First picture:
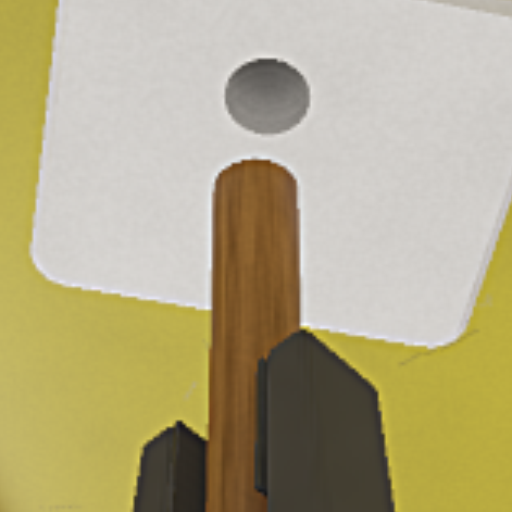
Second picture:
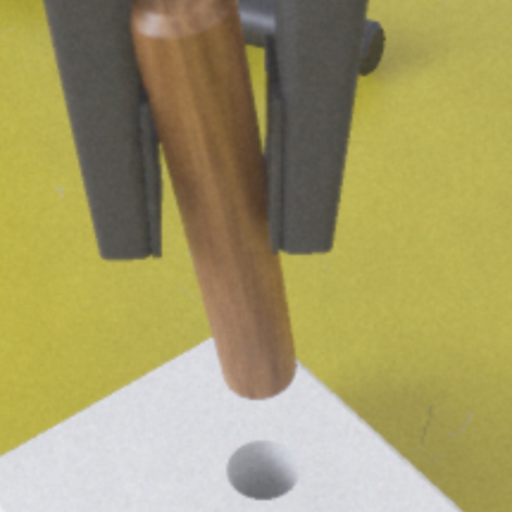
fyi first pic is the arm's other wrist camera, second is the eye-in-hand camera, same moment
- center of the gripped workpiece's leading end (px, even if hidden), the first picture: [255, 182]
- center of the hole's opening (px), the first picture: [267, 97]
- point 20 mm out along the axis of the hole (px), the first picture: [261, 203]
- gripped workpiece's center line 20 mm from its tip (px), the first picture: [256, 337]
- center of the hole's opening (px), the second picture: [263, 469]
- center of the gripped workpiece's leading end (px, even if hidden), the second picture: [260, 372]
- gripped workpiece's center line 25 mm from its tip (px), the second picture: [230, 231]
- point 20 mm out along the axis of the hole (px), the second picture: [261, 361]
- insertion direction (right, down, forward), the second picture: [0.08, 0.71, 0.70]
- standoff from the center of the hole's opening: 17.3 mm
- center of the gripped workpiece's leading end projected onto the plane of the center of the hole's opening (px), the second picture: [262, 464]
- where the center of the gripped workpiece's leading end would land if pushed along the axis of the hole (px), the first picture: [261, 92]
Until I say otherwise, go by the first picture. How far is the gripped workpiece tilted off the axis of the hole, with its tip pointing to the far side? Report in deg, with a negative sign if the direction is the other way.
-10
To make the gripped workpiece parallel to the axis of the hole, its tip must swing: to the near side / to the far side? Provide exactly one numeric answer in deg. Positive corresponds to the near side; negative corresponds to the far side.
-10
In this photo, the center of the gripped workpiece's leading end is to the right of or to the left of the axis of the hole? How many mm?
left, 0.7 mm
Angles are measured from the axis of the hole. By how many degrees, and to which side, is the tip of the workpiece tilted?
3° to the left
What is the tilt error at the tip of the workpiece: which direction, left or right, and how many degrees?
Left, 3°
